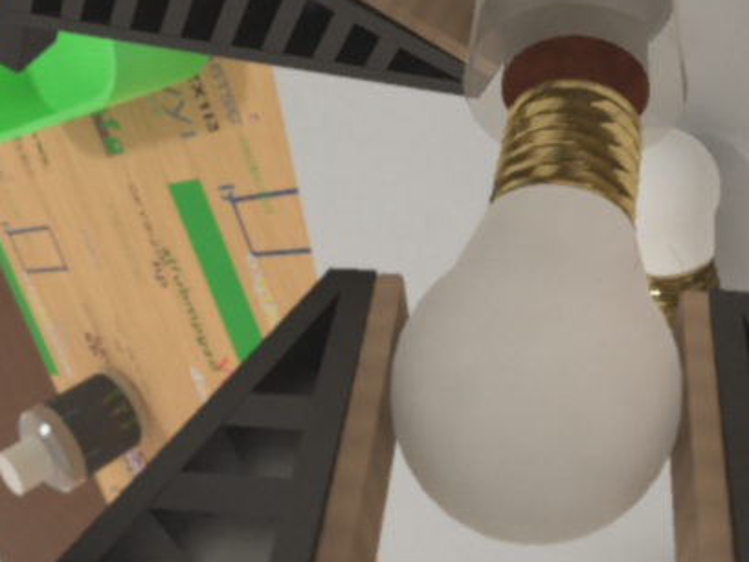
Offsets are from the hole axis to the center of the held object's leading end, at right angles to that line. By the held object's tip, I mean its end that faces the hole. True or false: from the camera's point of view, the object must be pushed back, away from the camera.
False
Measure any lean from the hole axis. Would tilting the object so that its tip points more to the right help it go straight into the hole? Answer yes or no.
no
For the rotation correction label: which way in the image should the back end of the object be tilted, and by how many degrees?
Right, 5°
